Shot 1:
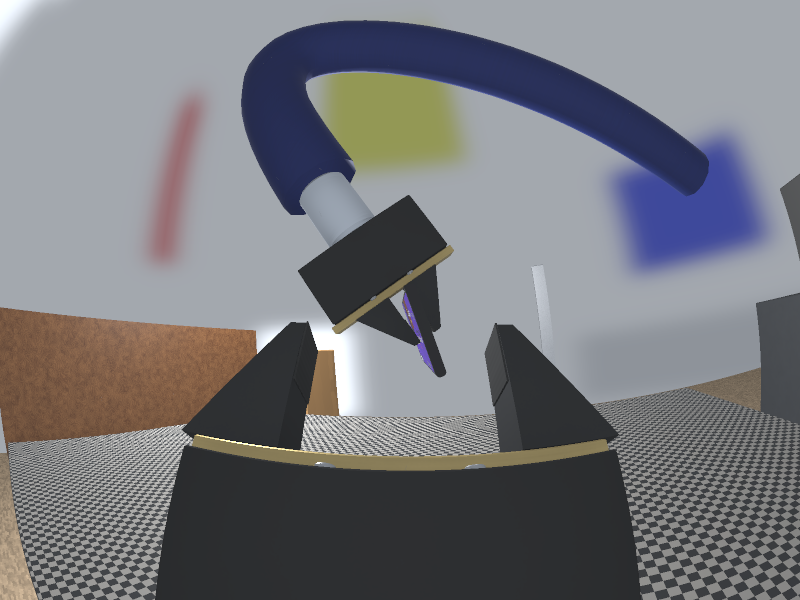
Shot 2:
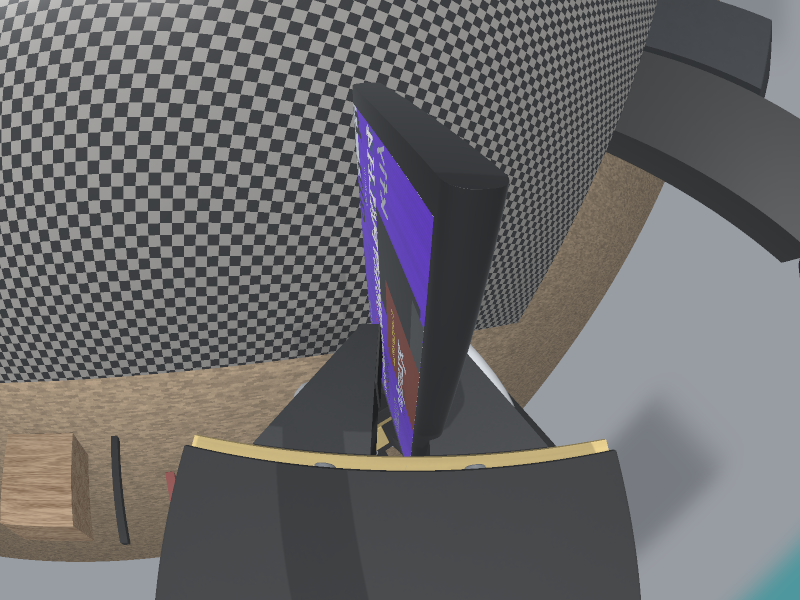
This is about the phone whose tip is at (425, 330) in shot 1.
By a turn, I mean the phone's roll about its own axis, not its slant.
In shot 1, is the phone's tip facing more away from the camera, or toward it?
Toward
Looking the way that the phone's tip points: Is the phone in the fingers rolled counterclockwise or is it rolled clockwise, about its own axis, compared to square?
Counterclockwise
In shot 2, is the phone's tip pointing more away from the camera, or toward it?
Away
